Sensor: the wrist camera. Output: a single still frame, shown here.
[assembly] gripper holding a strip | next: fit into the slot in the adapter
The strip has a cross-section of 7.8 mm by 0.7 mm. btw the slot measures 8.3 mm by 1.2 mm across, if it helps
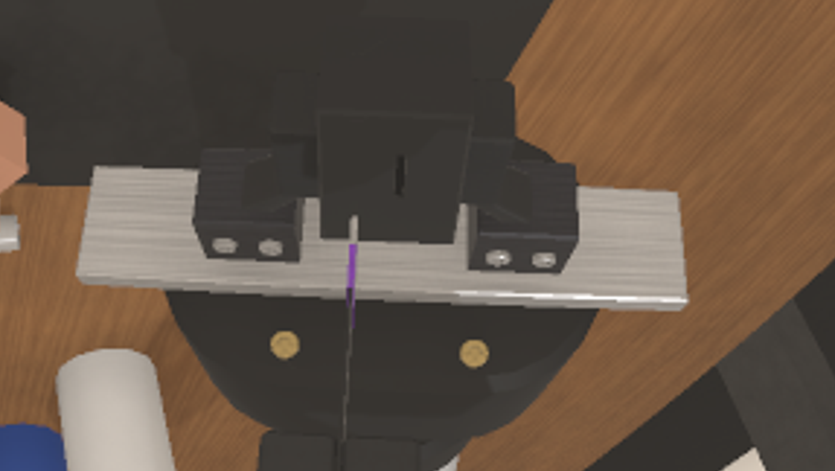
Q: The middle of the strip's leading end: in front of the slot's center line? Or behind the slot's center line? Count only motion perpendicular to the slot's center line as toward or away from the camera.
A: in front

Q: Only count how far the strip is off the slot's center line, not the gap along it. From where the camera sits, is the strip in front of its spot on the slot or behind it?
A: in front

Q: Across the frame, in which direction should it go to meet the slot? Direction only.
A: right

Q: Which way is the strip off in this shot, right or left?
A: It's off to the left.

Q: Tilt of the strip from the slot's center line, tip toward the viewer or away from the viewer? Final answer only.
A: away
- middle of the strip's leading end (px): (354, 238)
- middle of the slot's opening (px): (400, 177)
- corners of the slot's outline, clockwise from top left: (397, 156), (406, 157), (403, 197), (394, 197)
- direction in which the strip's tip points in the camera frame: [0.07, -0.76, 0.64]

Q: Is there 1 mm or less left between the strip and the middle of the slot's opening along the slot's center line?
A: no
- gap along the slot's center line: 13 mm
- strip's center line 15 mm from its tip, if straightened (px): (347, 351)
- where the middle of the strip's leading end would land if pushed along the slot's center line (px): (359, 153)
